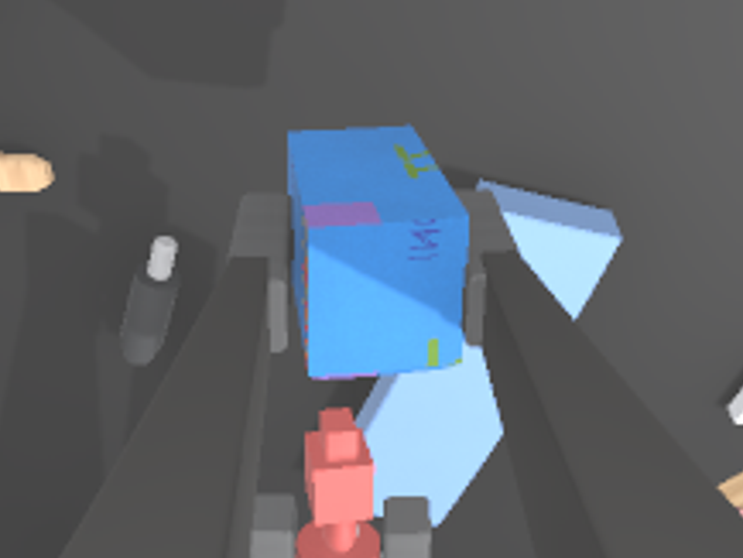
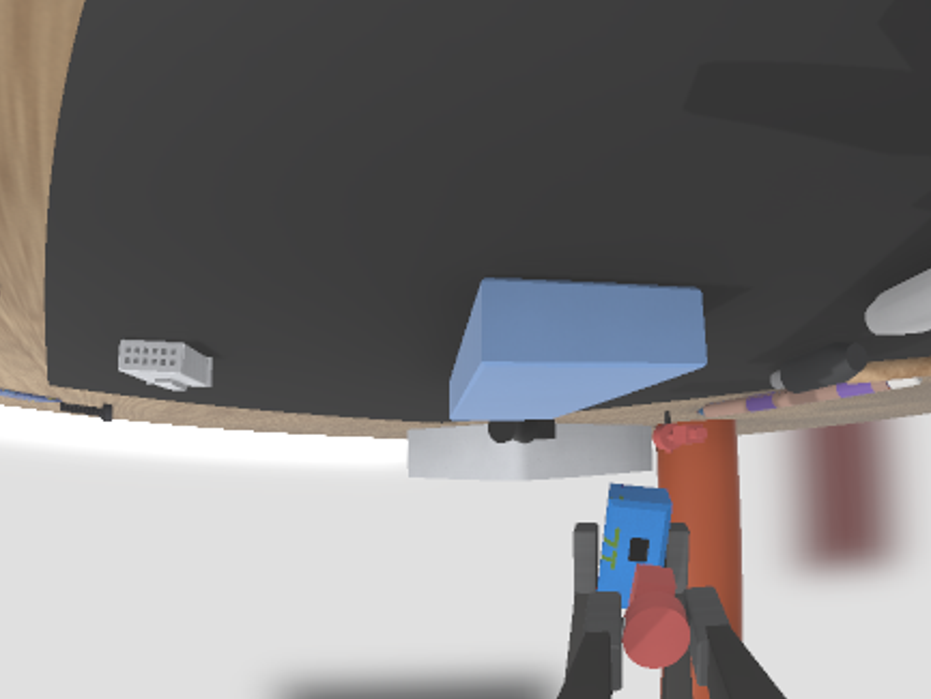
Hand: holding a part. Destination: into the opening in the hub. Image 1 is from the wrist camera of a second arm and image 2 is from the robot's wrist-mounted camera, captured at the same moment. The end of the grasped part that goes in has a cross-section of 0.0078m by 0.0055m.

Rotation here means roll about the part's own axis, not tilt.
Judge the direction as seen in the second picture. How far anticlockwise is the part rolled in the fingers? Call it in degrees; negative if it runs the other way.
-12
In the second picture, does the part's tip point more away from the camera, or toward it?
Away
